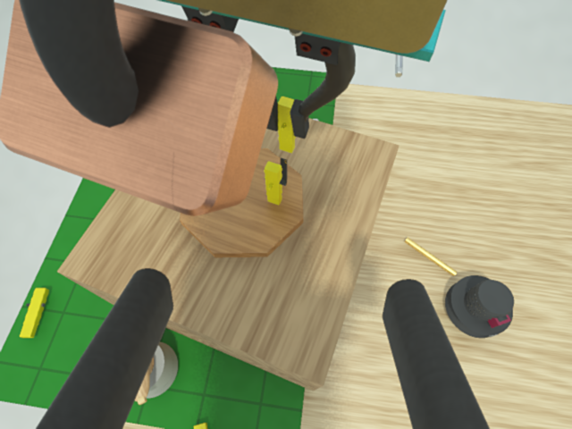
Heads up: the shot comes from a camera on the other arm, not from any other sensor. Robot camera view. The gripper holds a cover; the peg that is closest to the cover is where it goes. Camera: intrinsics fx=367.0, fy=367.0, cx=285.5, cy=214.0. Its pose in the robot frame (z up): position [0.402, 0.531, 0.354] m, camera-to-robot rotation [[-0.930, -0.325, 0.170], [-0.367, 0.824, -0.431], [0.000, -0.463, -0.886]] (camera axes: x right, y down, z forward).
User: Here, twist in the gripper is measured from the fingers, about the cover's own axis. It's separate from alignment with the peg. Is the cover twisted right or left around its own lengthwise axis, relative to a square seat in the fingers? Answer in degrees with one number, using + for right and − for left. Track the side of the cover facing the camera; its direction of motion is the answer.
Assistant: -3
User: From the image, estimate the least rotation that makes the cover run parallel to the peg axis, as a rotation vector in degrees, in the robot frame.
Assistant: [0, 0, 0]
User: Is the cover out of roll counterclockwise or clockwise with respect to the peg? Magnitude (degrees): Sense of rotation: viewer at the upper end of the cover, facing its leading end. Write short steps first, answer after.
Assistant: Across its leading end, its midline runs from (280, 146) to (293, 150)
Matched to the peg, that would run from (280, 146) to (293, 150)
So it's rolled about 0°
Answer: 0°
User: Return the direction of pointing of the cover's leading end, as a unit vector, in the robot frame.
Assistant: [0.00, 0.00, -1.00]
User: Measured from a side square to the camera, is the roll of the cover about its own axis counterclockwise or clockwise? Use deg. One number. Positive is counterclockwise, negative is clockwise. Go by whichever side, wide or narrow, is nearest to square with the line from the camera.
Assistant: -22
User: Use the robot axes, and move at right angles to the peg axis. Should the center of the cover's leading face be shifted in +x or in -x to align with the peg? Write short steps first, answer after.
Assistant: Move right ≈ -2.4 mm, along [-0.93, -0.37, 0.00]
Move away from the camera ≈ -2.7 mm, along [0.37, -0.93, 0.00]
x: -2.4 × -0.93 + -2.7 × 0.37 = 1.2 mm
Answer: +x
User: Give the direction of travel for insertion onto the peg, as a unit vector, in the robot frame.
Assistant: [0.00, 0.00, -1.00]
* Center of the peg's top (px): (283, 159)
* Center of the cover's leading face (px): (287, 148)
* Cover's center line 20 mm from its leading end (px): (287, 129)
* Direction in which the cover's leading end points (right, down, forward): [0.00, 0.46, 0.89]
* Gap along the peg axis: 8.8 mm
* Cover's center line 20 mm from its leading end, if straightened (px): (287, 129)
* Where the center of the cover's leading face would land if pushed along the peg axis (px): (286, 156)
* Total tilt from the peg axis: 0°
